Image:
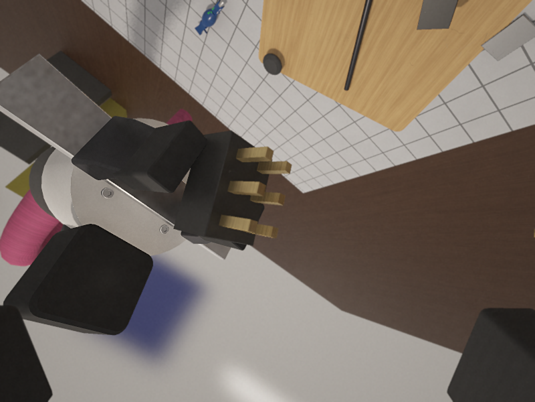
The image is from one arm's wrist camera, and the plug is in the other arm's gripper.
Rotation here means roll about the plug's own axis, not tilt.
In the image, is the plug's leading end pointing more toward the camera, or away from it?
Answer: toward
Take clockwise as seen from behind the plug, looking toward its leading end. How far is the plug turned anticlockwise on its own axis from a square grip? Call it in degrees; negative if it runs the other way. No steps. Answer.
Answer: -20
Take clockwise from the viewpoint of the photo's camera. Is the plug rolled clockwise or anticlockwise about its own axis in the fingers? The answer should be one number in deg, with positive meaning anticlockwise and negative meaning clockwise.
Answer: 20
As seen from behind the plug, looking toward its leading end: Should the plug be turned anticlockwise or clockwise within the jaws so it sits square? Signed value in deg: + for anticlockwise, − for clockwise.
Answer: 20
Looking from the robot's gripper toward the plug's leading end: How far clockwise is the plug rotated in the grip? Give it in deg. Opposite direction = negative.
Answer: 20
